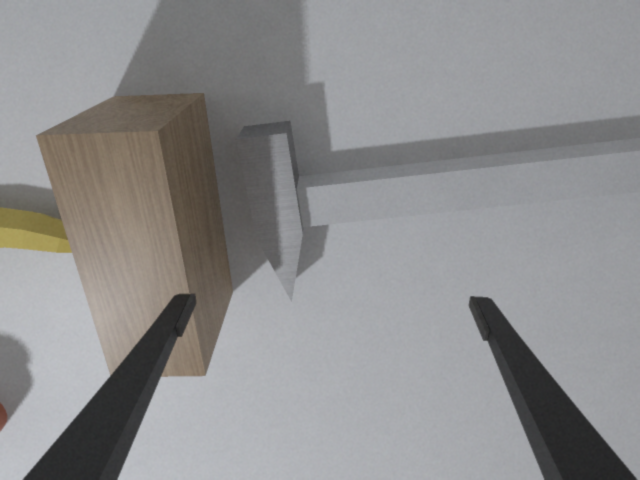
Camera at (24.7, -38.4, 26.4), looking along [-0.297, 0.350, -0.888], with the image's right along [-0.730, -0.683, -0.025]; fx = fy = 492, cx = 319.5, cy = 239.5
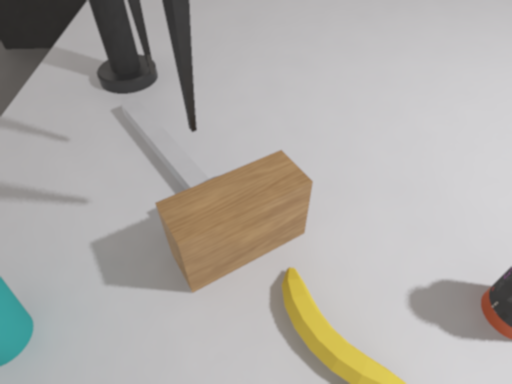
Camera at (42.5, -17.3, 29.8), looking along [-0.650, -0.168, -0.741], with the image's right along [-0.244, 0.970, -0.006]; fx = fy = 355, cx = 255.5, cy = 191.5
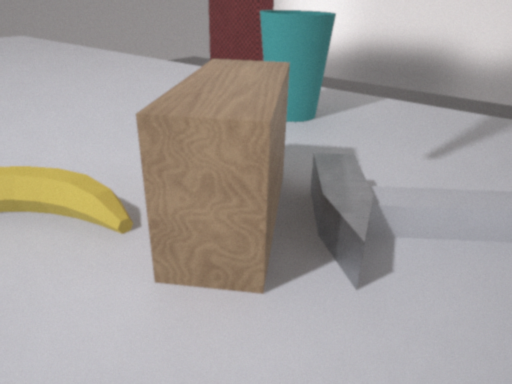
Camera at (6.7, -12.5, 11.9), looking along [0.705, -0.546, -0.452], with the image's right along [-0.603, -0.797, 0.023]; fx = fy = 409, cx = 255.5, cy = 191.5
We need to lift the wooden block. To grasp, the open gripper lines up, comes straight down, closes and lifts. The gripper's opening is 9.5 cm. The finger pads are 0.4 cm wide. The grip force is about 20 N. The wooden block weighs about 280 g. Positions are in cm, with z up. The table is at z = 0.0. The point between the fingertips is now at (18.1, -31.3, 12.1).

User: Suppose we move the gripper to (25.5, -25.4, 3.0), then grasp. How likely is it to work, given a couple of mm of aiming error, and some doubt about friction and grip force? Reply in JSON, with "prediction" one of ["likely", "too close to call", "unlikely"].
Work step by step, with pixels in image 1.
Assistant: Open fingertips: (55, 181) and (239, 182)
Their height above the table: 3.0 cm
Way in: clear.
The fingers overlap it by 4.7 cm from their tips.
Width at the pads: 4.8 cm
Once gripped, the pads press on it head-on.
Weight: about 280 g
Center of mass: (158, 232), 2.5 cm horizontally from the middle of where it's gripped
The pads can hold that.
Answer: {"prediction": "likely"}

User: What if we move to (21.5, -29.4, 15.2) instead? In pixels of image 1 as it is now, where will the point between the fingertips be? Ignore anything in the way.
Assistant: (198, 330)

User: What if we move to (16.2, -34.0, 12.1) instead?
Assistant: (427, 283)

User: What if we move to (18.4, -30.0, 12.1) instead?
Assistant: (299, 314)

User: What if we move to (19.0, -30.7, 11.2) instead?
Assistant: (301, 279)
